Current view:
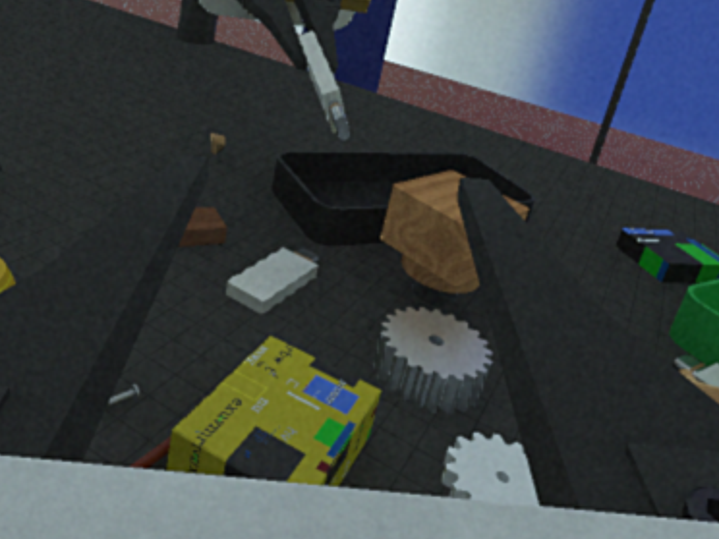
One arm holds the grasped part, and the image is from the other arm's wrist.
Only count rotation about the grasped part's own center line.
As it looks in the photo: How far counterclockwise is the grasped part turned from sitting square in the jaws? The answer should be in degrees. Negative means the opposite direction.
29
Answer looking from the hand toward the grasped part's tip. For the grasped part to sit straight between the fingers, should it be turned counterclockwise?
Yes
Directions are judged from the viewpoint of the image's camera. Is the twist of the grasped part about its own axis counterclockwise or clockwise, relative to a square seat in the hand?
Counterclockwise
